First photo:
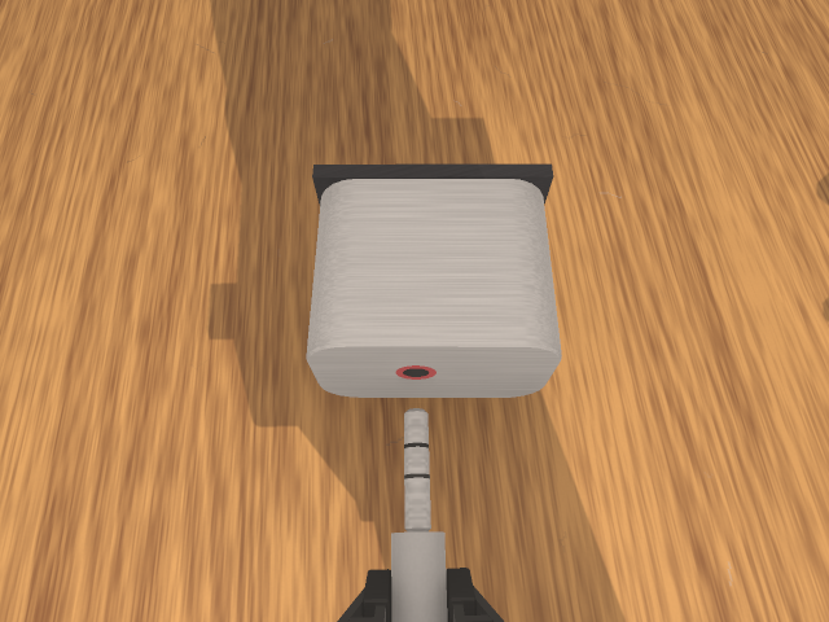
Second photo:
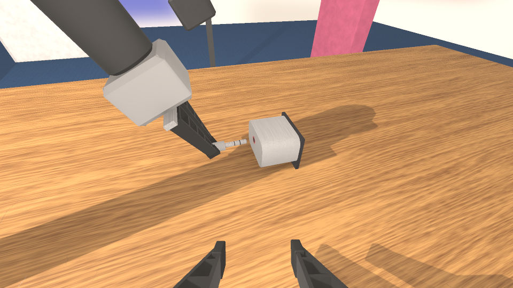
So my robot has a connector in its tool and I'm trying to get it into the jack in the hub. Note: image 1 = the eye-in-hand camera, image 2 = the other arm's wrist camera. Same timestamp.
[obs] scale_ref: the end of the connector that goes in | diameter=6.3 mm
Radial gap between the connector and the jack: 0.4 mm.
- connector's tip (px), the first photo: (415, 410)
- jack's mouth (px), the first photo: (416, 372)
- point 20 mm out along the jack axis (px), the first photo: (415, 447)
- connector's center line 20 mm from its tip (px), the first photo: (417, 489)
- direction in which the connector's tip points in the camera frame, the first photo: [-0.02, -0.91, 0.41]
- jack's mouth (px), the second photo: (253, 139)
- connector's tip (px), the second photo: (246, 141)
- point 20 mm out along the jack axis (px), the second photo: (239, 142)
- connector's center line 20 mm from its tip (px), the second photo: (232, 143)
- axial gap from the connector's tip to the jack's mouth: 10.4 mm
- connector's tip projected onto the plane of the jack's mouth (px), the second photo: (253, 139)
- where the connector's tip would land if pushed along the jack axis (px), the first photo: (416, 372)

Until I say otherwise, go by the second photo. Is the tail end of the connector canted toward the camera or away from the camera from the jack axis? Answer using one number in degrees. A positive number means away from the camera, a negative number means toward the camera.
0

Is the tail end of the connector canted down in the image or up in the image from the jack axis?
down

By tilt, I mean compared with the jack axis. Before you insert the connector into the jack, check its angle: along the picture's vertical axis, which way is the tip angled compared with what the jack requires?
Up
